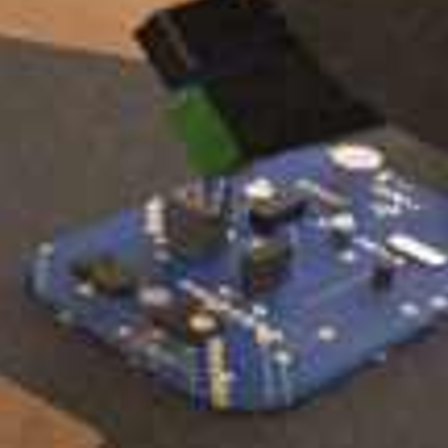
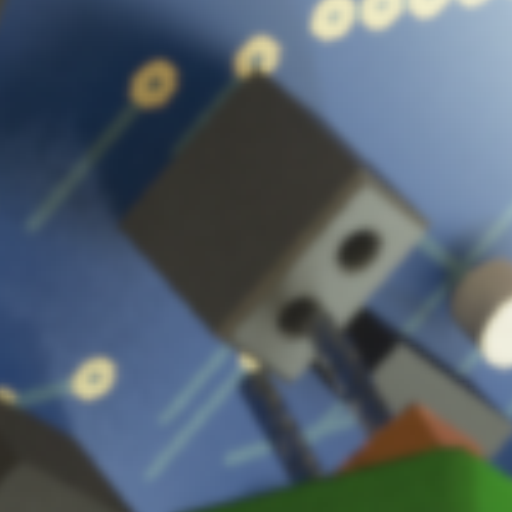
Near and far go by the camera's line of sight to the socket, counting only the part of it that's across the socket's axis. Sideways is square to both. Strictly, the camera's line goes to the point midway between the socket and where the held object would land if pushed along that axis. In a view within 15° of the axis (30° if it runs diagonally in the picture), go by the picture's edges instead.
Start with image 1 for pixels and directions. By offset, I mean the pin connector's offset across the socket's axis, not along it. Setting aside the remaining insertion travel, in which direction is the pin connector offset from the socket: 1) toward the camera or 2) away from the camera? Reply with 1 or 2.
1

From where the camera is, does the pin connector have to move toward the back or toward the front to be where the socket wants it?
back

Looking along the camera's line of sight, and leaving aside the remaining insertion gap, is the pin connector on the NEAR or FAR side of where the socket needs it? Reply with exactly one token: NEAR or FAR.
NEAR

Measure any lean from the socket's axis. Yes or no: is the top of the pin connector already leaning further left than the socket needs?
no

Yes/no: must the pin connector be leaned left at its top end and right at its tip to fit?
yes

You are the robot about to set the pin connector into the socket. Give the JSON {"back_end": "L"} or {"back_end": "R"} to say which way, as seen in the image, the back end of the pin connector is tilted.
{"back_end": "R"}

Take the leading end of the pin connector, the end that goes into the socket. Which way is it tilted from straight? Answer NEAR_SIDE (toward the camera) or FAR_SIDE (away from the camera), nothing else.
FAR_SIDE

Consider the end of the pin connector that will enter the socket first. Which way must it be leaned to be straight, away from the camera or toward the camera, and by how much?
Toward the camera, 6°

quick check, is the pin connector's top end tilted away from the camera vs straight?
no

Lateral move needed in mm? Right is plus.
-2.5 mm

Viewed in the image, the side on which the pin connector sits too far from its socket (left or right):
Right

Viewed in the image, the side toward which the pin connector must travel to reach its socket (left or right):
Left
